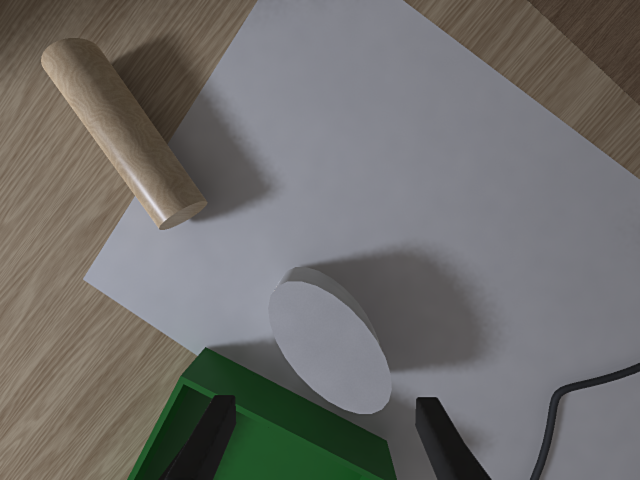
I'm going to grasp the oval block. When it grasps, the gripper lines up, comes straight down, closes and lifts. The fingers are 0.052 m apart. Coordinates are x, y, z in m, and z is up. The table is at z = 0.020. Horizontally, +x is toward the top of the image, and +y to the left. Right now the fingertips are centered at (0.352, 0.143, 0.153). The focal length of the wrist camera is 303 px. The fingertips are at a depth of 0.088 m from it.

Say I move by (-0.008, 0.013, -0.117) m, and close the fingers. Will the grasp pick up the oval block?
No

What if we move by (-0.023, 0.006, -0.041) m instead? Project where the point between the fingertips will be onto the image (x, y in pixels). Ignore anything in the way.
(310, 398)

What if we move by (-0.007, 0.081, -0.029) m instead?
(117, 376)
